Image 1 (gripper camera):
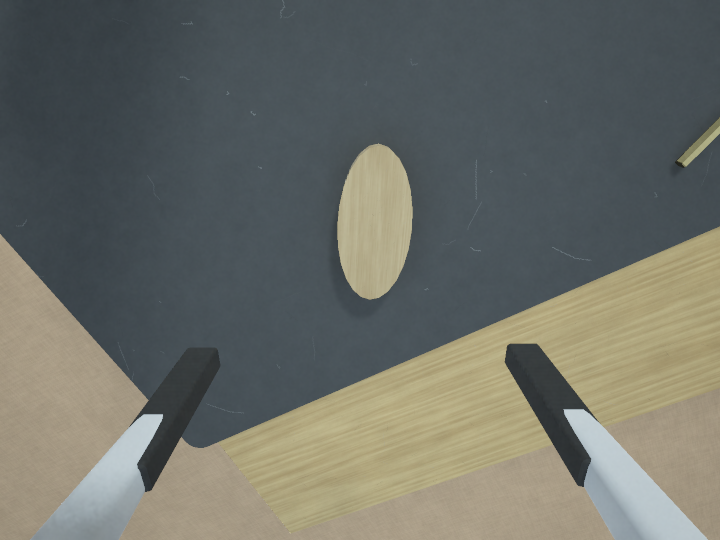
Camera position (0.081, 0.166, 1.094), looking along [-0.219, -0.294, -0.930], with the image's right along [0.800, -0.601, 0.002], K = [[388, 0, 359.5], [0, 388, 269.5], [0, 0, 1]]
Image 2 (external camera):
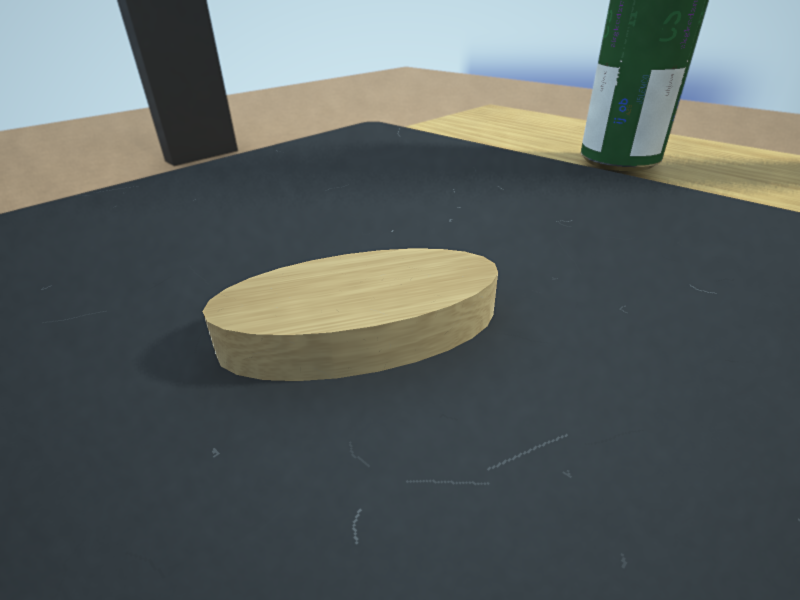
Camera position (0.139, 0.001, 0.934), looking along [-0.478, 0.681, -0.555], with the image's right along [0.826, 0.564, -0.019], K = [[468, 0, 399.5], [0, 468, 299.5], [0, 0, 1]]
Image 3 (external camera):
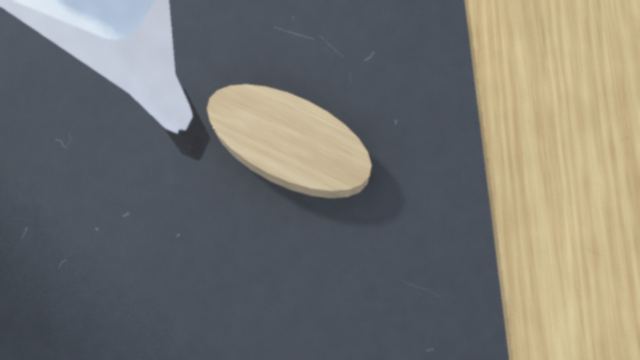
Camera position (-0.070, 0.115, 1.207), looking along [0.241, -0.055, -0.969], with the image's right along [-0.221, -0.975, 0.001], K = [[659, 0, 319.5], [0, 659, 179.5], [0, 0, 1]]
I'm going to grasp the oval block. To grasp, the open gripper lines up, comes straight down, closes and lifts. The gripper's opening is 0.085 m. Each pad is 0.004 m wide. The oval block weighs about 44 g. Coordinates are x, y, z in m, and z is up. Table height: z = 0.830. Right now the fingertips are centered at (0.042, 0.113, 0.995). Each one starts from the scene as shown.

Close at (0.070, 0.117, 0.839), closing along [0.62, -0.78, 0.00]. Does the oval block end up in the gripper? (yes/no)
yes

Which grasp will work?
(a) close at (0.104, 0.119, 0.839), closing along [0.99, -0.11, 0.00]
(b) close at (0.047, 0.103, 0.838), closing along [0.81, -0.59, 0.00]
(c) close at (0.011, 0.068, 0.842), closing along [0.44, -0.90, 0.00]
(b)

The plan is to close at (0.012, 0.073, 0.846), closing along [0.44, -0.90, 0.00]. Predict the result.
A finger catches its edge, and pushes it aside.

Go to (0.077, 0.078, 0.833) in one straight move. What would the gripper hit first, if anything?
The oval block

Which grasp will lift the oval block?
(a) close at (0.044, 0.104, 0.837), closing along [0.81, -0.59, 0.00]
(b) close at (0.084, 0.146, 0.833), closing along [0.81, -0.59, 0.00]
(a)

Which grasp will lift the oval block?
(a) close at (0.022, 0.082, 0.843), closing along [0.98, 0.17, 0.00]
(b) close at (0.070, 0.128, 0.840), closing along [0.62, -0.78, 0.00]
(b)
